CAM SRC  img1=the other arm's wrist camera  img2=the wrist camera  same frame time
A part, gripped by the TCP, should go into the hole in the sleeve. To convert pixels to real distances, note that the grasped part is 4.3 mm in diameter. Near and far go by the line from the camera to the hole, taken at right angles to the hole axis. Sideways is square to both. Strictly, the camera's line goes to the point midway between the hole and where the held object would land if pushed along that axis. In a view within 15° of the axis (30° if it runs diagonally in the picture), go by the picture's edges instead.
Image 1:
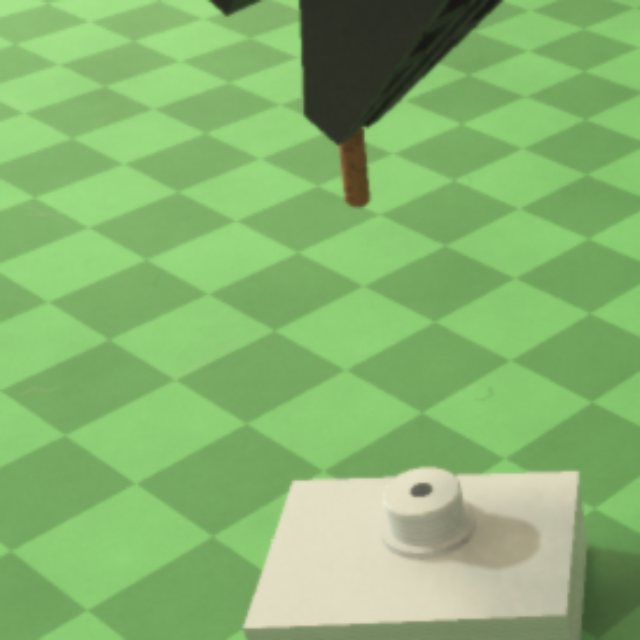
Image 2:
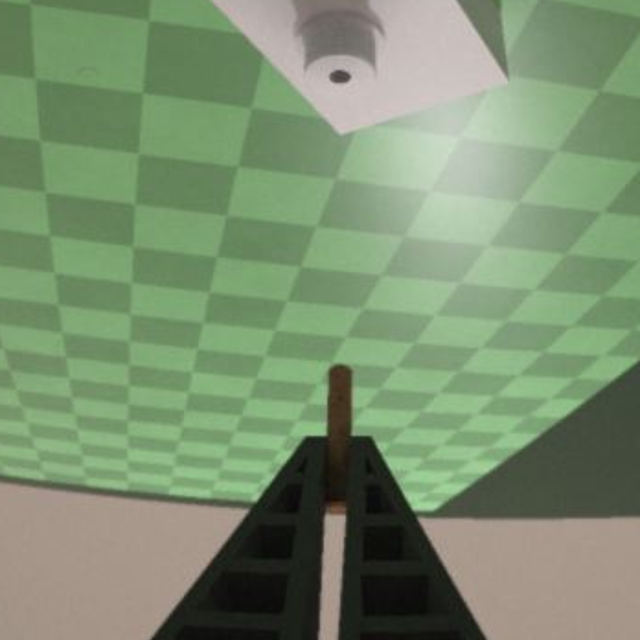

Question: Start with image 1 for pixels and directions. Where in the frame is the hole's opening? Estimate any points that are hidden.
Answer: (421, 490)

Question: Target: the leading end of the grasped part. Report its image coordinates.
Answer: (357, 203)

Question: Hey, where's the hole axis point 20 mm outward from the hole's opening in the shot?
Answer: (404, 411)

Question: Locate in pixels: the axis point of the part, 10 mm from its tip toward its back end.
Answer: (352, 151)

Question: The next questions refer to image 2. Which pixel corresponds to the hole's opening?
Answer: (340, 77)

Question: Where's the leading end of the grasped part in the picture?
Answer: (340, 368)

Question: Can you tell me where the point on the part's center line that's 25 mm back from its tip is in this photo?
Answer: (337, 501)

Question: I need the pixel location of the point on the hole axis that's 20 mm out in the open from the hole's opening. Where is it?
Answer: (338, 154)

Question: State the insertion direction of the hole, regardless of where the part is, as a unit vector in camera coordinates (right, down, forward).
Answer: [-0.02, -0.83, 0.56]

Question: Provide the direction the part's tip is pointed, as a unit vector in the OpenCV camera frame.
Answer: [-0.01, -0.76, 0.65]

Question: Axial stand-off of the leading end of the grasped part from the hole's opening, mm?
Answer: 65.5 mm

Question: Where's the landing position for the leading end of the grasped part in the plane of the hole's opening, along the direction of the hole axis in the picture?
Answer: (343, 77)

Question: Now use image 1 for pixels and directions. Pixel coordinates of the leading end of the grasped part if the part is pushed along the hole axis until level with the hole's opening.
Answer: (419, 492)

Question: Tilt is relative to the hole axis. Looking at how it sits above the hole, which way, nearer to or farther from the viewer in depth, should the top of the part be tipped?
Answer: Away from the viewer

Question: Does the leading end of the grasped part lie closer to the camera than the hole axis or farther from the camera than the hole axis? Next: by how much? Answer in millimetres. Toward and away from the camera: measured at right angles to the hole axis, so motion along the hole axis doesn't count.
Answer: closer, 0.5 mm
